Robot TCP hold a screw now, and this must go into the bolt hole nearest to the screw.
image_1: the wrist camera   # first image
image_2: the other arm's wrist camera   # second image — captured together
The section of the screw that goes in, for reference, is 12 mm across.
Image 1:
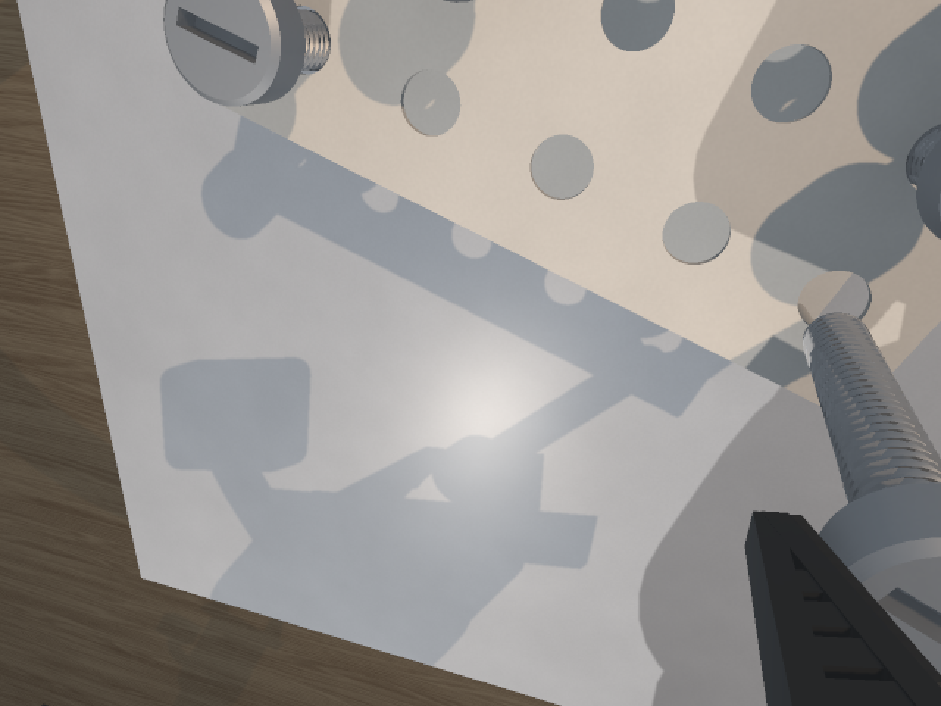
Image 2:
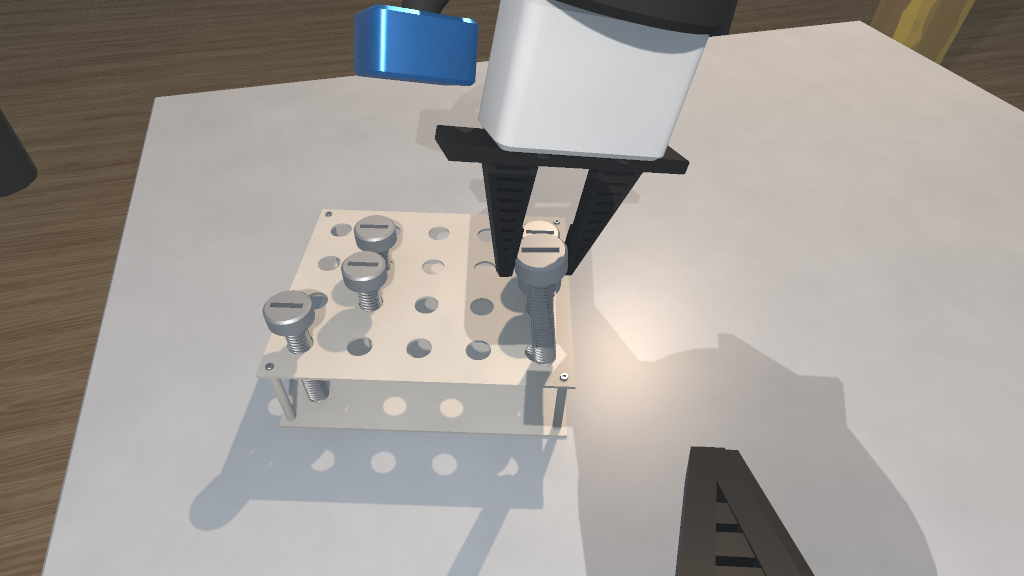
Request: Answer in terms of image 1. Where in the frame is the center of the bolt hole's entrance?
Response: (834, 301)

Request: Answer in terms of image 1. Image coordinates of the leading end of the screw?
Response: (835, 338)

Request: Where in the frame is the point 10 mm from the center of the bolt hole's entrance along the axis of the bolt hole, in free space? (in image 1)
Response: (848, 320)

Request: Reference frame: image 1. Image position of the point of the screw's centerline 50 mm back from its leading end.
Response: (896, 487)

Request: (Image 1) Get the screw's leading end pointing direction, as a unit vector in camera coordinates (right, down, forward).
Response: [0.35, -0.39, 0.85]

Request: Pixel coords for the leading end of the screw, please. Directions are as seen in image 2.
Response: (544, 356)

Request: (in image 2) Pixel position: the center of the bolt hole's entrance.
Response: (537, 352)

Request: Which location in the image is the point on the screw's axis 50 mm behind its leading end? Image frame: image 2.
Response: (542, 290)

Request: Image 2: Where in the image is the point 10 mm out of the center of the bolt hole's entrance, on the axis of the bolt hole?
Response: (538, 339)

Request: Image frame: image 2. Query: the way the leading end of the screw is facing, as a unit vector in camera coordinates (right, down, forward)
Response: [0.06, 0.68, 0.73]

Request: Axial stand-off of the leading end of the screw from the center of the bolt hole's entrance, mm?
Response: 3.6 mm

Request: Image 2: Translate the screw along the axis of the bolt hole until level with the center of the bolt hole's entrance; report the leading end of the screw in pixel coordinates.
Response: (544, 361)

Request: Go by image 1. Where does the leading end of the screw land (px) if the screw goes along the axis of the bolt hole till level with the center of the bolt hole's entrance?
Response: (830, 331)

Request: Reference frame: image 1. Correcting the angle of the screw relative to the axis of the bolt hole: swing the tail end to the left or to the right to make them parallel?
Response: Right

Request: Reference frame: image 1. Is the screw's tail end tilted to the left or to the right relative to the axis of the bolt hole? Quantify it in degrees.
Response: Left, 6°

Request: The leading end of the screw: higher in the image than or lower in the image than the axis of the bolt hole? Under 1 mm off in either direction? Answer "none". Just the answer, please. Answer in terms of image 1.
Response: Lower

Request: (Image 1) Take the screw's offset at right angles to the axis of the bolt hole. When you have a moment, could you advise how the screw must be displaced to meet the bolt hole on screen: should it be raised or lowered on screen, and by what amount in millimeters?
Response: Raised, 6.5 mm
